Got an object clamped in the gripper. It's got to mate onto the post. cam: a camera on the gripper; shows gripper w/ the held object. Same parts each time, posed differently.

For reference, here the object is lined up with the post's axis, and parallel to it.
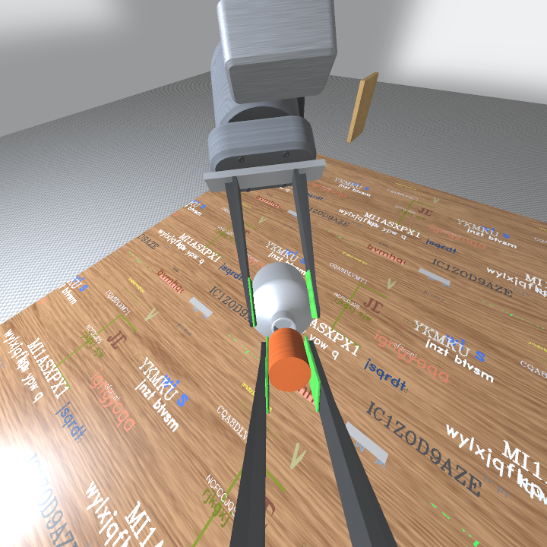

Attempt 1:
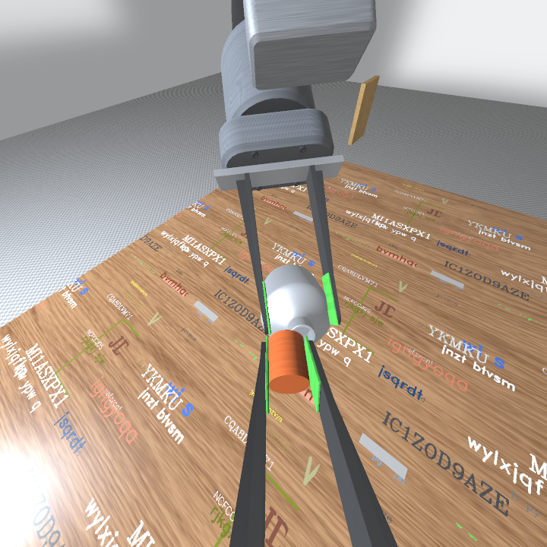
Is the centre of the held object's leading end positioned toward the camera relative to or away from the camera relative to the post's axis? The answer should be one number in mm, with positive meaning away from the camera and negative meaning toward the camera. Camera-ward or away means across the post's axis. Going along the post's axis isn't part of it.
-2.6

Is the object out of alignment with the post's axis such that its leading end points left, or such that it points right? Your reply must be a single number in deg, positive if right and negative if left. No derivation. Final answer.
4

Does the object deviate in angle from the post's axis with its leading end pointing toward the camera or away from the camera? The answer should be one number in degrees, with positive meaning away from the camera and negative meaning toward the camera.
-21

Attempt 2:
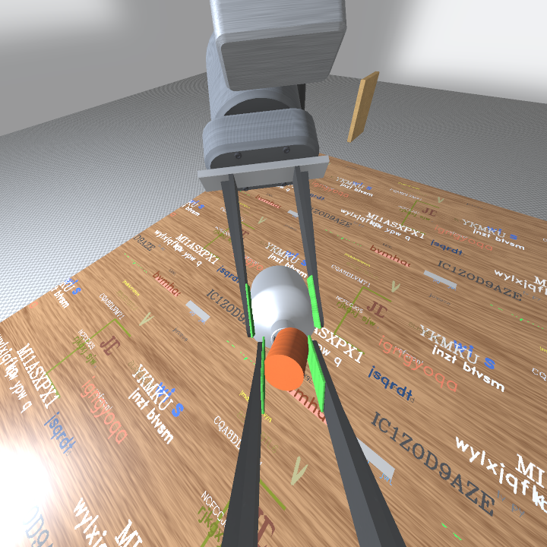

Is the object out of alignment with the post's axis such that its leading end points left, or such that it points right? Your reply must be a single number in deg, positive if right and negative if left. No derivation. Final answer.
17

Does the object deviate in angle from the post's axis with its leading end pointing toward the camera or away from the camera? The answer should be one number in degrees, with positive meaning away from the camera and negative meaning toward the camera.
3

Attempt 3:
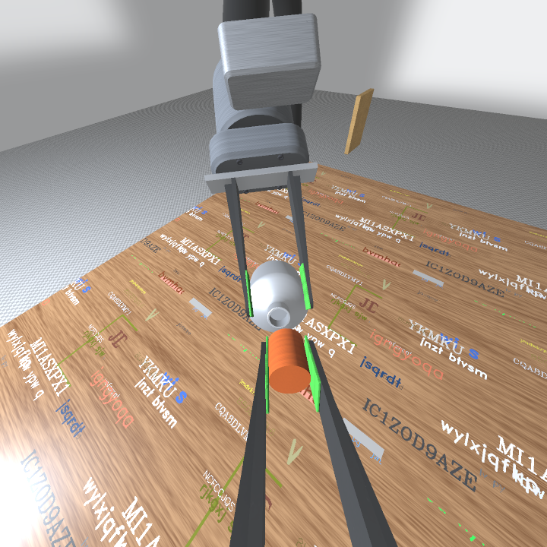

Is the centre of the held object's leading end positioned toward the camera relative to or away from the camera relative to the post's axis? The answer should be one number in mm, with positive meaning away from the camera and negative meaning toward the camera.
3.7

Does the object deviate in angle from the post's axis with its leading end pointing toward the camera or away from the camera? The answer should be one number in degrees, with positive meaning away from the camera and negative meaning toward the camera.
-12

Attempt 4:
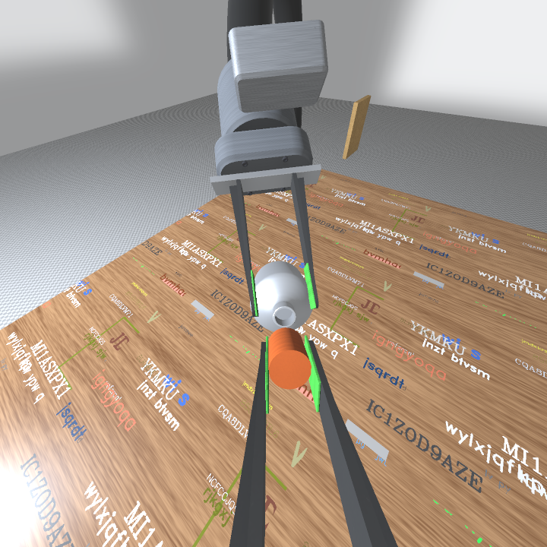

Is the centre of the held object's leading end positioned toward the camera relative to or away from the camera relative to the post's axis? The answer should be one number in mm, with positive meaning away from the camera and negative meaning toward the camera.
5.2

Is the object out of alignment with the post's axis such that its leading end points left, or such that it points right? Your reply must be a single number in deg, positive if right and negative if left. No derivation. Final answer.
-1

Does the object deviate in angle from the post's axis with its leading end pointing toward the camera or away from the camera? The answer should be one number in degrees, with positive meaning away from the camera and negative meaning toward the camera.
4
